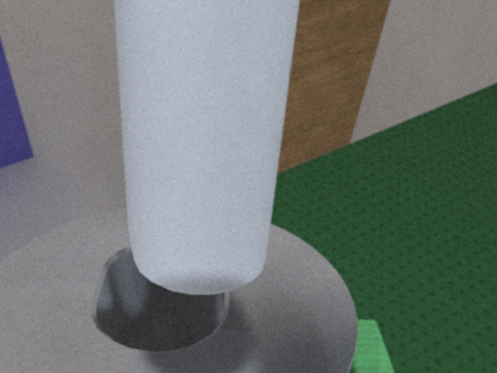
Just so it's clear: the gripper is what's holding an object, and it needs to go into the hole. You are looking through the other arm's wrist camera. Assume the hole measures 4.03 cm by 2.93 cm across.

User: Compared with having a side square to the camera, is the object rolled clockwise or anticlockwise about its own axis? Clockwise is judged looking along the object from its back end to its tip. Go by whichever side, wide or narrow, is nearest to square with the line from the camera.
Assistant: Anticlockwise
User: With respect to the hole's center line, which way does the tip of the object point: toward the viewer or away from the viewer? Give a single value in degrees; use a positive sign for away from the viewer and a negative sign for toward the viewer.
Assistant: -1
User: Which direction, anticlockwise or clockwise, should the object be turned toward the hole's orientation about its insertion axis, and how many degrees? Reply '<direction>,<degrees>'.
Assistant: clockwise,14
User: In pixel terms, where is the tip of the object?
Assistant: [194, 244]
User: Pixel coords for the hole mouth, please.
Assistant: [162, 287]
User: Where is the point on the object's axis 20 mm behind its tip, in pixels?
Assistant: [196, 159]
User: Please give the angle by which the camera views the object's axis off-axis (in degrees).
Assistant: 57
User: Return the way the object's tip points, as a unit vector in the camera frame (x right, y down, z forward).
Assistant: [-0.02, 0.80, 0.60]
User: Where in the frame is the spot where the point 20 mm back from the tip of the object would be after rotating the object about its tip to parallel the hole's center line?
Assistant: [194, 159]
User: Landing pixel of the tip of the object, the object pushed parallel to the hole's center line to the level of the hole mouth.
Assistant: [193, 286]
